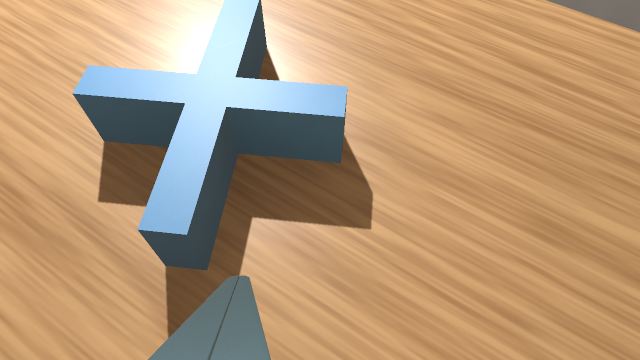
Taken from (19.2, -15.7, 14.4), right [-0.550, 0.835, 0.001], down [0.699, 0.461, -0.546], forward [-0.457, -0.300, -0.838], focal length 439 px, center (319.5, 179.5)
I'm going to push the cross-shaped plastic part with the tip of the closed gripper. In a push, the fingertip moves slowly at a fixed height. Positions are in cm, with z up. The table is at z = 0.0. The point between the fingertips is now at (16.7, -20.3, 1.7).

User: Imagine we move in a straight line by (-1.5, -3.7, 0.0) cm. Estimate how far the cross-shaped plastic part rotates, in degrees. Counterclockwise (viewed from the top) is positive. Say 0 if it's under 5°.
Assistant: -13

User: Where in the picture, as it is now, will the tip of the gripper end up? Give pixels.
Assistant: (184, 187)

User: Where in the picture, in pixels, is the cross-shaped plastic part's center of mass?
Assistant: (218, 115)

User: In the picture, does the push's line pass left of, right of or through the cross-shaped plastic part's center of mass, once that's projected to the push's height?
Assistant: Left of it

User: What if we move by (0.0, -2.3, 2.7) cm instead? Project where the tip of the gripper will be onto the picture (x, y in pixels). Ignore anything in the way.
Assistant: (156, 198)

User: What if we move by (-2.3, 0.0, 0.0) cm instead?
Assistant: (284, 224)
